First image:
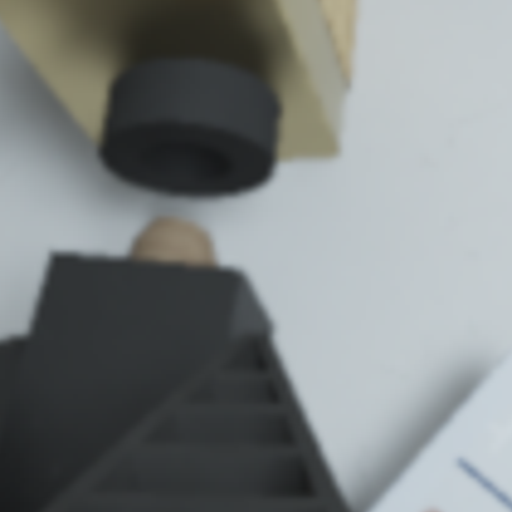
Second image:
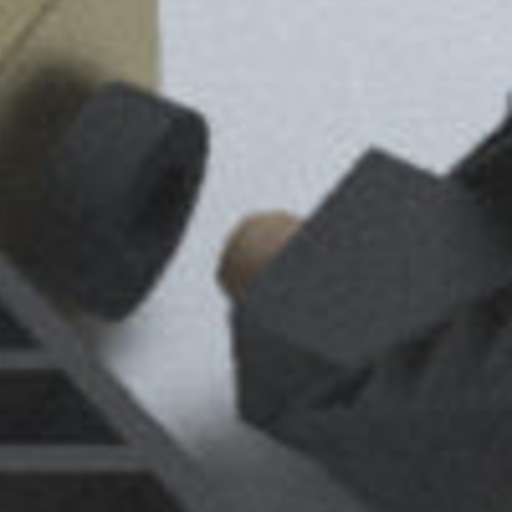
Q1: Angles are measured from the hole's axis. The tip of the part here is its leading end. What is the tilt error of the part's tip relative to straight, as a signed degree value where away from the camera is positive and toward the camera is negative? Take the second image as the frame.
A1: +8°
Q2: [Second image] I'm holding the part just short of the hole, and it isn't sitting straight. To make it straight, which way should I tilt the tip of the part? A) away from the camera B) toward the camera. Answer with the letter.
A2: B
